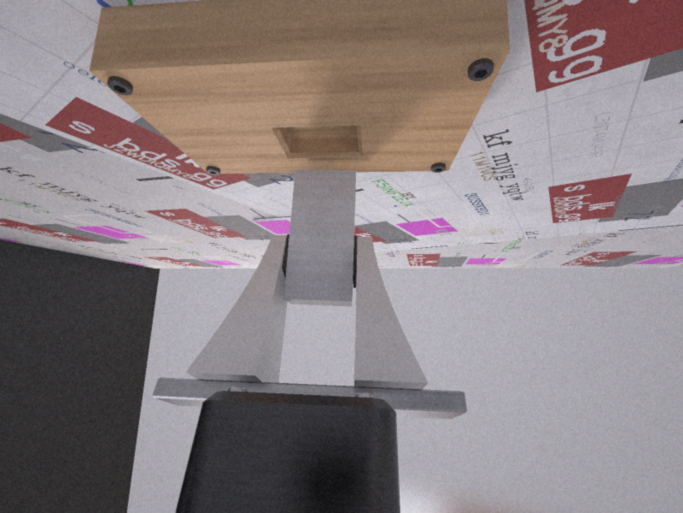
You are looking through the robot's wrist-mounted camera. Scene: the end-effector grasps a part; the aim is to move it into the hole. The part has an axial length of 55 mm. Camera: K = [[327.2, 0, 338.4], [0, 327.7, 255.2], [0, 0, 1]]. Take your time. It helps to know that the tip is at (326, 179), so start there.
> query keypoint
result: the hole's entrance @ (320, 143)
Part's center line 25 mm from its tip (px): (323, 233)
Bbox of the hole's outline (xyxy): [276, 127, 358, 156]
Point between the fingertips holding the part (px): (323, 244)
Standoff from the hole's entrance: 7.9 mm
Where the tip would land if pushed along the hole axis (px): (327, 163)
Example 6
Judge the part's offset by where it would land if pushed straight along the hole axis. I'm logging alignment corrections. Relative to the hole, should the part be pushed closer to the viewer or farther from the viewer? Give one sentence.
It should be pushed closer to the viewer.
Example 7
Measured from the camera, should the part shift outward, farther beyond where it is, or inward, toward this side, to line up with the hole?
Inward
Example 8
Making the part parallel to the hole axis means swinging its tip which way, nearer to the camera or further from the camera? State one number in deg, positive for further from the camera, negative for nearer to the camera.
-5
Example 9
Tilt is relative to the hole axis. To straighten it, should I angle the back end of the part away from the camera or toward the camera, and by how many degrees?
Away from the camera, 5 degrees
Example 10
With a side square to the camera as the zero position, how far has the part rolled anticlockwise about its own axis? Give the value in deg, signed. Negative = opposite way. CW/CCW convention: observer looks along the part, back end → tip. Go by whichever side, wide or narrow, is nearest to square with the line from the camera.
6
